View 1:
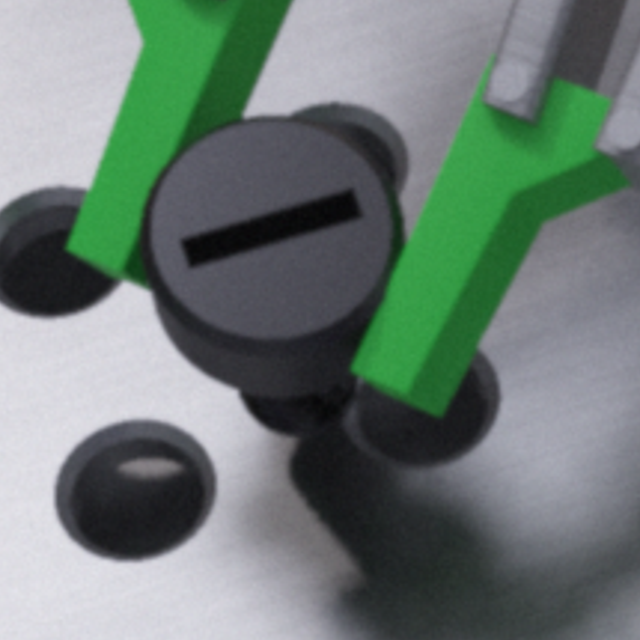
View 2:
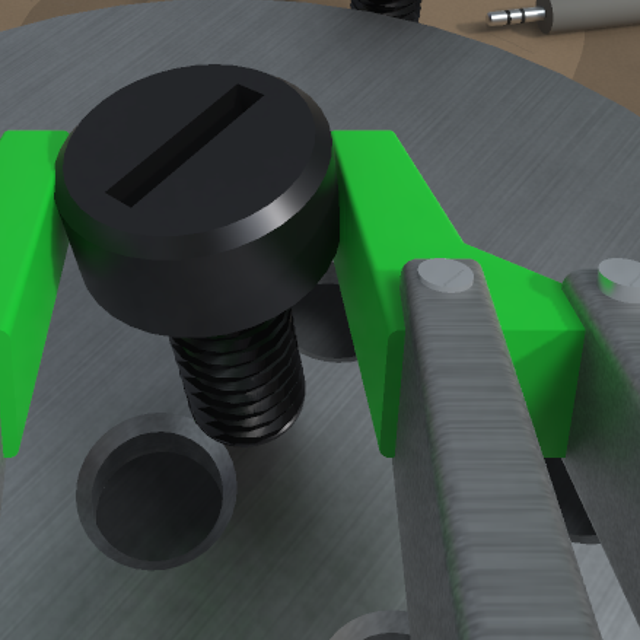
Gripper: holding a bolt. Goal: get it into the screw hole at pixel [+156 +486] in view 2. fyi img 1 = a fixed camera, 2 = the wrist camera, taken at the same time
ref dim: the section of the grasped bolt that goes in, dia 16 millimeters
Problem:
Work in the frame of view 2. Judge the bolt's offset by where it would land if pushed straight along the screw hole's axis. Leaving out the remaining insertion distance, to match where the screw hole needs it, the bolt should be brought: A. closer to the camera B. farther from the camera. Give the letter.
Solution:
A
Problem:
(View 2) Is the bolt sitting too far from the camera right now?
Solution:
Yes
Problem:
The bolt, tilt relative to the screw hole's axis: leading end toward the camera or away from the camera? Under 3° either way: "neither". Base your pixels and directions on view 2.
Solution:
toward
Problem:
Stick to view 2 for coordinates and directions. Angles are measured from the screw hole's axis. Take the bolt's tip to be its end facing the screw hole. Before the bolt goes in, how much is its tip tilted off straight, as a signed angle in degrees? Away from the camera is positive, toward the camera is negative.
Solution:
-6°
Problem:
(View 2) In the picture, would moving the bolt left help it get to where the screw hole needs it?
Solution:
Yes
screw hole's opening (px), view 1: (420, 398)
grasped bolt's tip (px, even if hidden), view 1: (297, 383)
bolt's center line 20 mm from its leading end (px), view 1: (287, 319)
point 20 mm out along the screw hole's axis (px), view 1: (404, 316)
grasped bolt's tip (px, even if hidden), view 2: (247, 397)
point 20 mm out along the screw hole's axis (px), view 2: (144, 407)
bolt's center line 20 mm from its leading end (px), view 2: (224, 298)
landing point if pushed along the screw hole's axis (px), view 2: (248, 424)
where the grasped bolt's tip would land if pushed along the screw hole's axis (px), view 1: (305, 411)
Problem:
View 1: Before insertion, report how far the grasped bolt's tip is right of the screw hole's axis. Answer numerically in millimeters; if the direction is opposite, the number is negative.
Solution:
-14.9
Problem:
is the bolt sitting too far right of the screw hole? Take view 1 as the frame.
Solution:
no
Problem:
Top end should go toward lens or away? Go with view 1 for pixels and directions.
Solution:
away
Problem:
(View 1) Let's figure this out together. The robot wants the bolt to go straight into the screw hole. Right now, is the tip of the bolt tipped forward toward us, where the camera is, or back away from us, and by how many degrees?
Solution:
Back away from us, 9 degrees.
